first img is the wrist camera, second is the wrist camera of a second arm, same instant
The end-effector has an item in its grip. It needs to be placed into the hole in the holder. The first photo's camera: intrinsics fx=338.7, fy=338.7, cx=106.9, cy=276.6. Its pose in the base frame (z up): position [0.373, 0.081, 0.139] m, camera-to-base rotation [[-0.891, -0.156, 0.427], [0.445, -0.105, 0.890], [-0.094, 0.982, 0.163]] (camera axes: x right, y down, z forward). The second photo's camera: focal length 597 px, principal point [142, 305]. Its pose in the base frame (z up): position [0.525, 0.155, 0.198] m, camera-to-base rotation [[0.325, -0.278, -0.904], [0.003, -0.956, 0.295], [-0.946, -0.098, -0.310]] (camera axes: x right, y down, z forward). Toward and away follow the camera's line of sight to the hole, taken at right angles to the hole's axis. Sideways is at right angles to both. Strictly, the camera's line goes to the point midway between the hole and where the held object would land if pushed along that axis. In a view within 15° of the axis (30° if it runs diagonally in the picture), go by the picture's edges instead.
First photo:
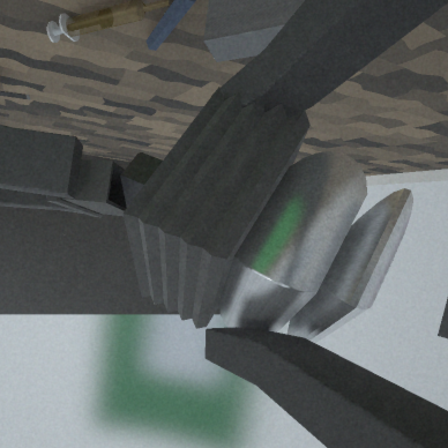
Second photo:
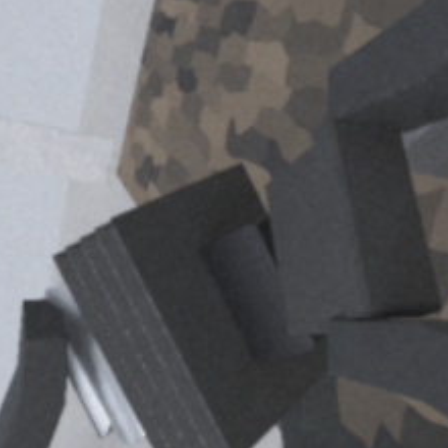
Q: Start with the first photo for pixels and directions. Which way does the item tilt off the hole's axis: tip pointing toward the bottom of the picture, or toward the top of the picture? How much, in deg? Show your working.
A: Tip at [133, 191]
50 mm back along its center line: [268, 250]
If it were straight, that would be at [286, 203]
The difference has a component of 48.7 px toward the bottom of the picture
At about 3.34 px/mm, that's 48.7 / 3.34 = 14.6 mm
Its back end leans asin(14.6 / 50) = 17° that way, so its tip points toward the top of the picture
Final answer: 17° up
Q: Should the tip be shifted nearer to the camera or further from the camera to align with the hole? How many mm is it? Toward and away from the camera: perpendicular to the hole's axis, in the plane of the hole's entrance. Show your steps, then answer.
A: The first photo: tip at [133, 191], hole at [127, 192]
The second photo: tip at [297, 276], hole at [304, 258]
Let g be the gap along the axis, d the offset away from the first photo's camera, and s the offset downward in the first photo
s ≈ -0.6 mm
In the first photo it looks 2.2 mm out along the axis: 0.92 g + 0.4 d = 2.2
In the second photo it looks 2.5 mm across the axis (down is positive): -0.79 d - 0.61 s = 2.5
Solving: g = 3.6 mm, d = -2.7 mm
Final answer: 2.7 mm further
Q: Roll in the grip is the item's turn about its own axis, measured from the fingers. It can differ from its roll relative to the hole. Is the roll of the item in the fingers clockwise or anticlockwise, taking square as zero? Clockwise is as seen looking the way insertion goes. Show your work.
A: Across its tip, its midline runs from [125, 202] to [141, 181]
Square in the fingers, that would run from [127, 205] to [140, 178]
So it's rolled about 28° clockwise
Final answer: Clockwise
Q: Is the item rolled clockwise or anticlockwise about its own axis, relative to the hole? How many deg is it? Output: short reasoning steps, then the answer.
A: Across its tip, its midline runs from [125, 202] to [141, 181]
Matched to the hole, that would run from [127, 205] to [140, 178]
So it's rolled about 28° clockwise
Final answer: 28° clockwise
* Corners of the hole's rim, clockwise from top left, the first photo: [113, 165], [143, 187], [138, 214], [108, 199]
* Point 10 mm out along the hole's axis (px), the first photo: [152, 194]
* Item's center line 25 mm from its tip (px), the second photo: [215, 306]
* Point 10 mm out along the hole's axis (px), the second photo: [278, 274]
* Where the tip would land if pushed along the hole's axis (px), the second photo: [307, 271]
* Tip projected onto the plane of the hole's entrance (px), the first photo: [124, 191]
